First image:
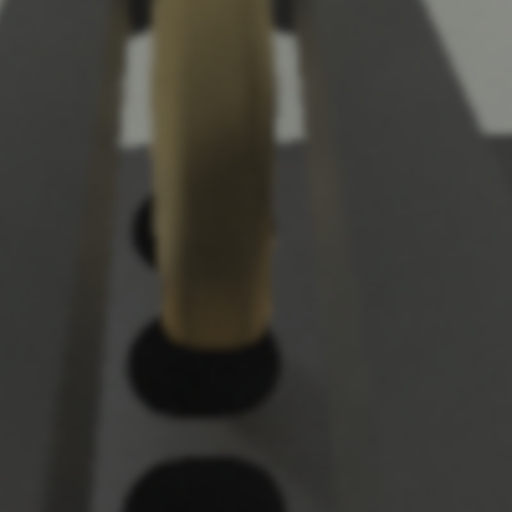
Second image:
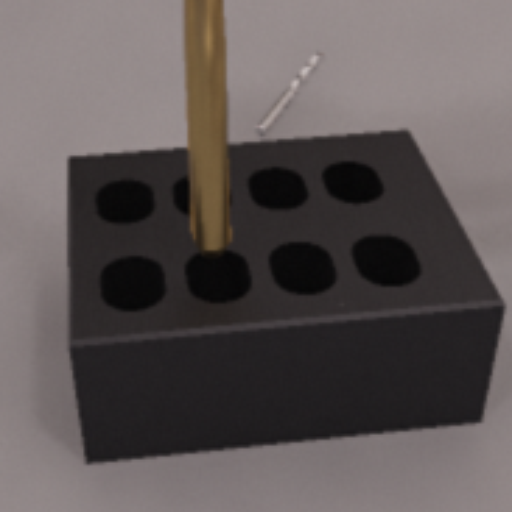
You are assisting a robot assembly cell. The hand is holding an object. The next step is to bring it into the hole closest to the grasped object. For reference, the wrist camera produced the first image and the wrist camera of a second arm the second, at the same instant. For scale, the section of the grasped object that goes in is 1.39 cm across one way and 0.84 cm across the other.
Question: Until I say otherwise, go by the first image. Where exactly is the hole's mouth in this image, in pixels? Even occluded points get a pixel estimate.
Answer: (203, 362)

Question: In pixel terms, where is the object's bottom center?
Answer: (216, 329)

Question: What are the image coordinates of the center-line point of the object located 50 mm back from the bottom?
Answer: (213, 103)

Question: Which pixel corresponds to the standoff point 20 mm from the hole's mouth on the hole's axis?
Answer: (194, 287)

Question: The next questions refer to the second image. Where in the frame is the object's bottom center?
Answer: (211, 247)

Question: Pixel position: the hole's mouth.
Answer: (218, 275)

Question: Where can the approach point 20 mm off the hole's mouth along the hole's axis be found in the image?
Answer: (216, 206)

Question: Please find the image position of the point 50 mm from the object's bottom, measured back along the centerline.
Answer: (204, 49)

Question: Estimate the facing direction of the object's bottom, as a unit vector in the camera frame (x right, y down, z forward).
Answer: [0.03, 0.82, 0.57]

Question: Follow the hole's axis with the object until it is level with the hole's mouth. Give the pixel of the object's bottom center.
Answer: (212, 270)

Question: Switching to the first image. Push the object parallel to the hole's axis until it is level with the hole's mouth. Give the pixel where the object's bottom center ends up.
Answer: (218, 353)

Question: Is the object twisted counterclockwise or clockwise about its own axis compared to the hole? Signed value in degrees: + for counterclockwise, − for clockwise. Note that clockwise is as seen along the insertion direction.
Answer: 0.0

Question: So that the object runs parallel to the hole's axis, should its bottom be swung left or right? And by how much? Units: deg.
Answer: right, 2.5°
